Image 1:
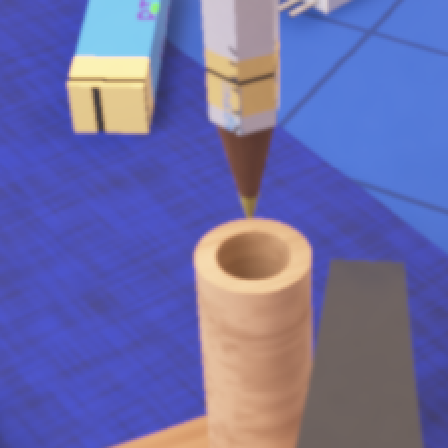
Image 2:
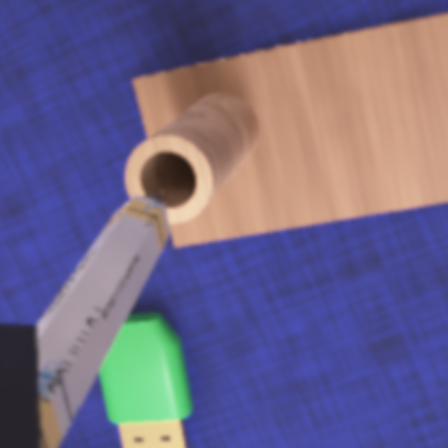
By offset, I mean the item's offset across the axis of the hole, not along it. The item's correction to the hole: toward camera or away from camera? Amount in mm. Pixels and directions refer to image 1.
Away from camera, 1 mm.
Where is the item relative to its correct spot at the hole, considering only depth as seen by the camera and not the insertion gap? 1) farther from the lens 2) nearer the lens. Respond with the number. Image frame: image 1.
2
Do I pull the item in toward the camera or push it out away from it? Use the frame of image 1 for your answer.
Push it out away from the camera, 1 mm.
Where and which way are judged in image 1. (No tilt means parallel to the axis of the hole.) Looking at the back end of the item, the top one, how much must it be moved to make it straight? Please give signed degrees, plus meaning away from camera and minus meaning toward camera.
+5.9°
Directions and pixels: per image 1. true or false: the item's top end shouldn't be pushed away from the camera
false
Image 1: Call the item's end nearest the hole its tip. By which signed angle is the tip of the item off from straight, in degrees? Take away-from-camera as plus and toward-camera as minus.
+5.9°
